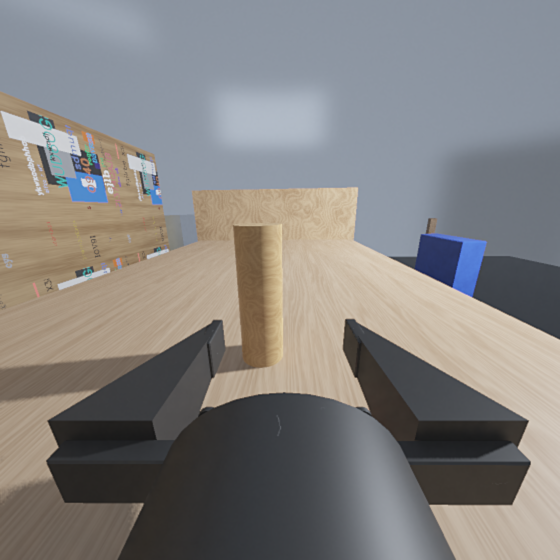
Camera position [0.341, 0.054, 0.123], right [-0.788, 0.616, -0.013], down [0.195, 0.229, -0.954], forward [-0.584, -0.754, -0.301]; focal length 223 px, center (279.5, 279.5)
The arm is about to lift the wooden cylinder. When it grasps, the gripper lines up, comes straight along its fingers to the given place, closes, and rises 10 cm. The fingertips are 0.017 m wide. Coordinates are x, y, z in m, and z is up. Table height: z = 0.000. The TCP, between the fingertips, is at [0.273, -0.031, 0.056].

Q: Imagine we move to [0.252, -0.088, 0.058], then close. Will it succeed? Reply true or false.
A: true
